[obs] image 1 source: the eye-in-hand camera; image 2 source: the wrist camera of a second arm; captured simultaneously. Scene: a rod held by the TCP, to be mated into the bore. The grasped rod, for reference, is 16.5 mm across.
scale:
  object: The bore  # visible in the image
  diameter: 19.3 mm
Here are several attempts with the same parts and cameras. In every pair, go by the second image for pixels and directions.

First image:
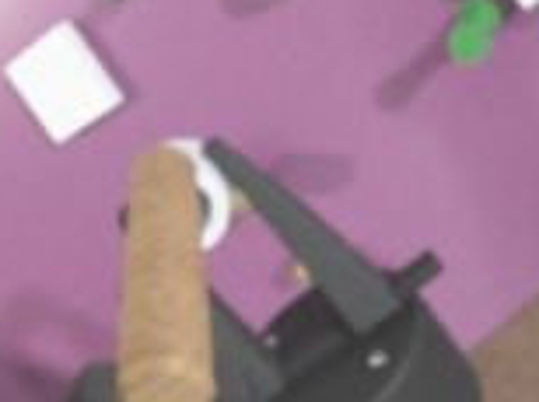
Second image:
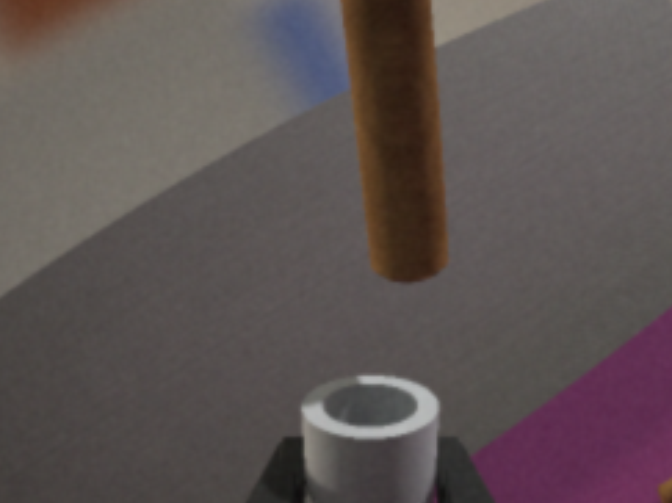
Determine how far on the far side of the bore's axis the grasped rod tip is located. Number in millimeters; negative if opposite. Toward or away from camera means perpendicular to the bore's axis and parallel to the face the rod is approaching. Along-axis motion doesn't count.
16.2

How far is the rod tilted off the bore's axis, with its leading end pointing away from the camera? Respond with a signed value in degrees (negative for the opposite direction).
11

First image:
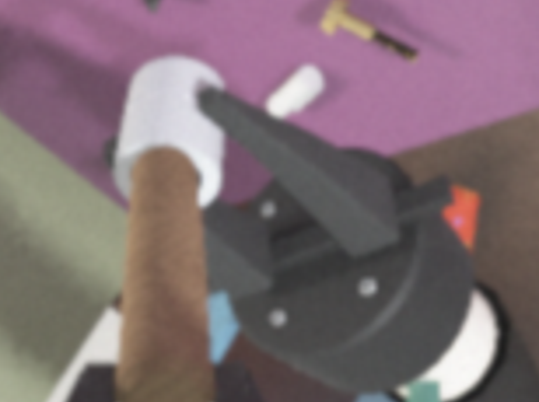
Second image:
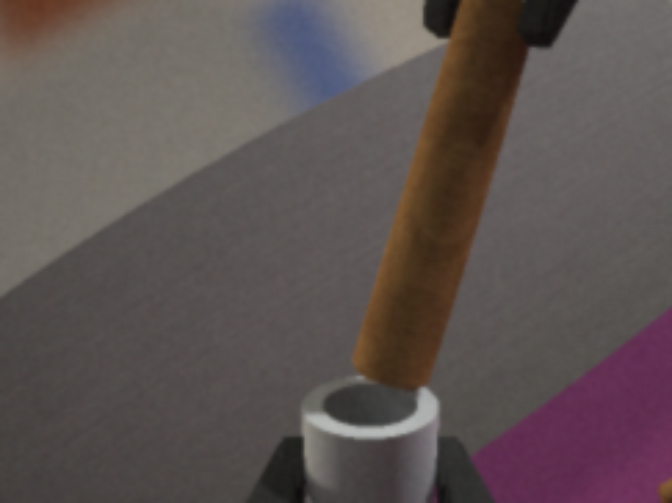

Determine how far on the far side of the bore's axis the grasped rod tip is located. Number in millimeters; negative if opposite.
4.7

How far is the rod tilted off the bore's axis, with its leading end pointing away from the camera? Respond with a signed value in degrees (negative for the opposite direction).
-13

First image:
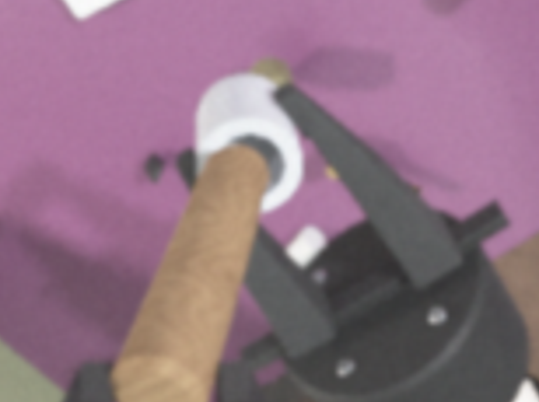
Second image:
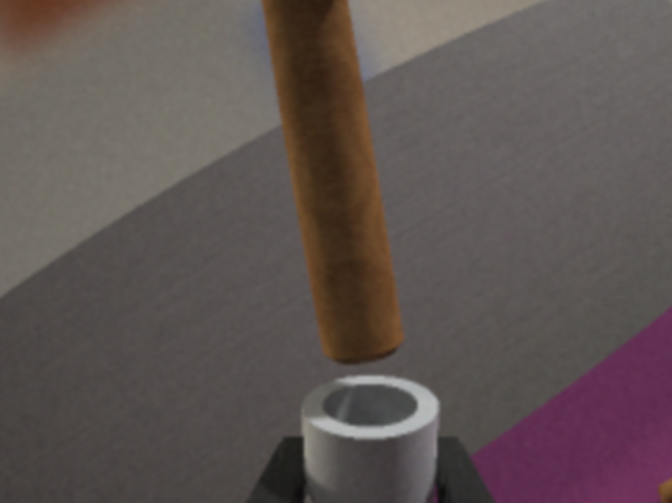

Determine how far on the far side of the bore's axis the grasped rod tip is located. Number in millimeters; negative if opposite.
4.7

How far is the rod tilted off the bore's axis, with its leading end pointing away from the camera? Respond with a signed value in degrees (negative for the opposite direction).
-6

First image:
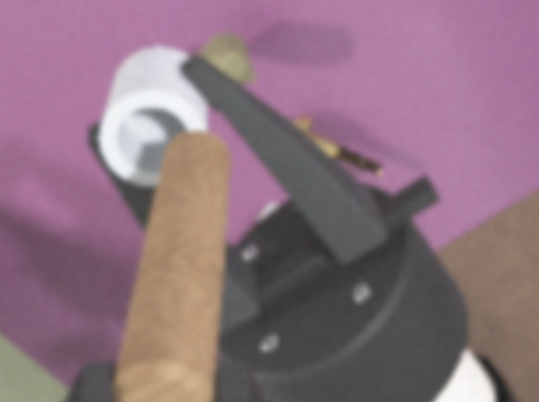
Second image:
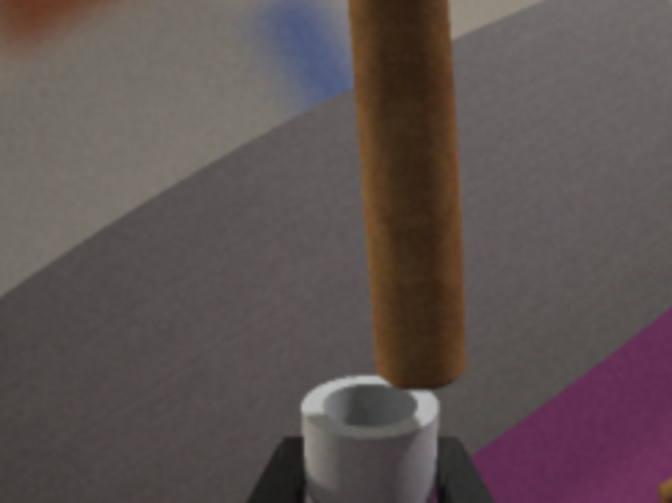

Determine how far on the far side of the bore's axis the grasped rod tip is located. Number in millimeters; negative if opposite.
-6.5

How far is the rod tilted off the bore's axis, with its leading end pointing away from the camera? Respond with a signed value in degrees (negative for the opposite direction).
0

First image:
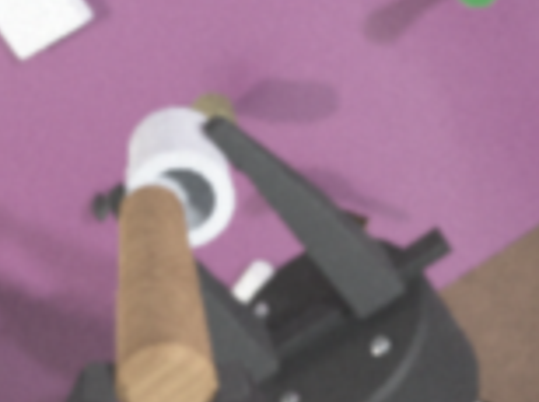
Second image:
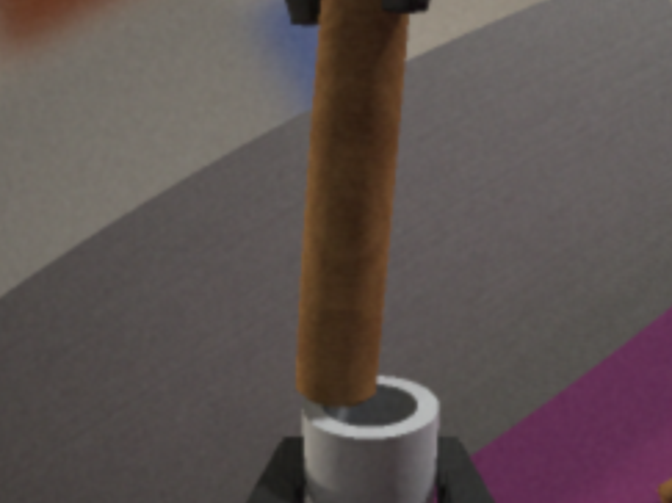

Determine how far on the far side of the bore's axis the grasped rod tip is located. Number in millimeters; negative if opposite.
2.7

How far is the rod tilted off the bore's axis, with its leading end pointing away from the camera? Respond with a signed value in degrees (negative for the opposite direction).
-4

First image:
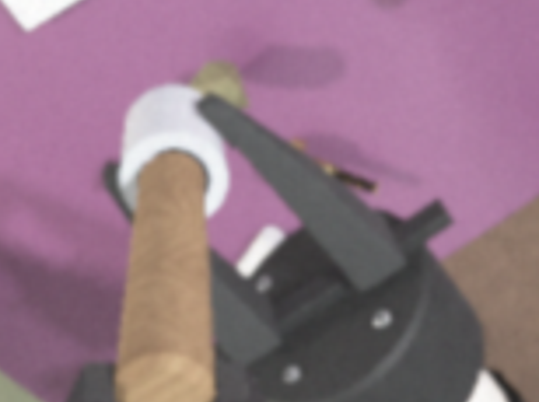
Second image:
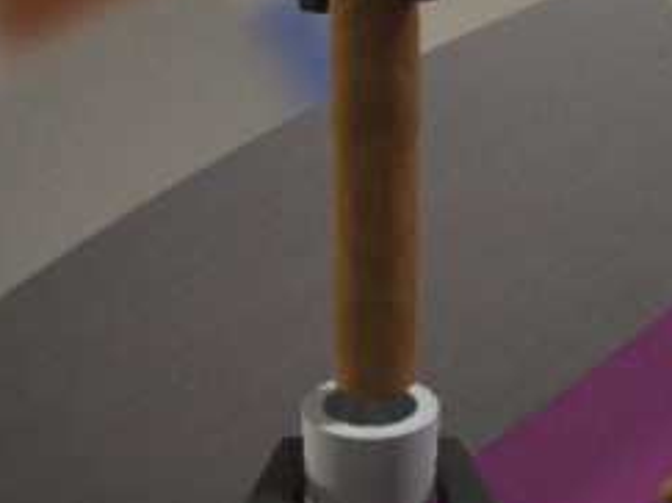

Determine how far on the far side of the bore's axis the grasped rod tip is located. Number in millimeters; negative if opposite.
2.0

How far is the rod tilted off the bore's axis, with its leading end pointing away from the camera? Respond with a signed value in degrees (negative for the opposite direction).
-2
